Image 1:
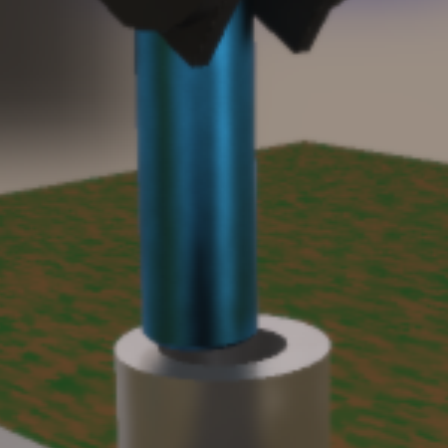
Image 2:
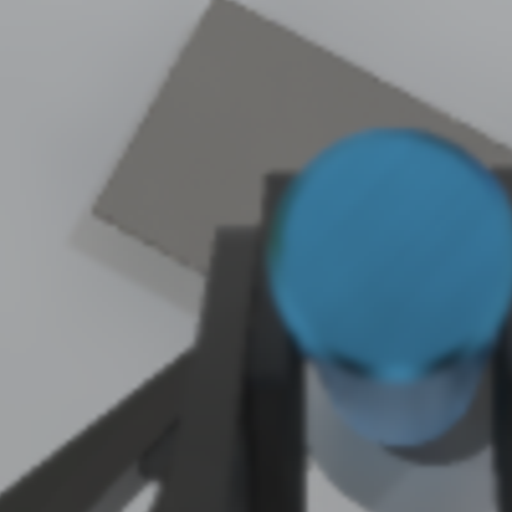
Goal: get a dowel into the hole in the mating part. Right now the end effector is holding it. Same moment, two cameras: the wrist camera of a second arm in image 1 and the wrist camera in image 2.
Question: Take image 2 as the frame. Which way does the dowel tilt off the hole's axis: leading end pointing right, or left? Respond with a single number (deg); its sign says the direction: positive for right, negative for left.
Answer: 0
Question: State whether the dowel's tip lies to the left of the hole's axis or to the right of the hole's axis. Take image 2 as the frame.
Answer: left
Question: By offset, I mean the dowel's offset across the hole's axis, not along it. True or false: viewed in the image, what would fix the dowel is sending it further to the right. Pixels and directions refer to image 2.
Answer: True
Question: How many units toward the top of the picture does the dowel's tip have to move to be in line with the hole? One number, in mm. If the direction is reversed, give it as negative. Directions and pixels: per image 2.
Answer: -0.6
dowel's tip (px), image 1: [200, 334]
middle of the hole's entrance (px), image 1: [222, 344]
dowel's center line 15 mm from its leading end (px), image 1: [197, 191]
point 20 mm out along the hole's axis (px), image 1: [219, 154]
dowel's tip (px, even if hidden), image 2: [400, 364]
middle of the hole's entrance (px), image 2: [434, 374]
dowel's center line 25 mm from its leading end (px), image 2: [399, 339]
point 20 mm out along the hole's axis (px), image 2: [437, 355]
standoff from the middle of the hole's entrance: 1.5 mm
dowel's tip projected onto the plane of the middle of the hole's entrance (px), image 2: [401, 366]
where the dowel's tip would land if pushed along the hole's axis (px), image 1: [200, 349]
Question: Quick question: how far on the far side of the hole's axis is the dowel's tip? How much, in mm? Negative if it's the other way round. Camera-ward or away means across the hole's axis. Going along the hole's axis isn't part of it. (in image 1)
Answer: -1.4
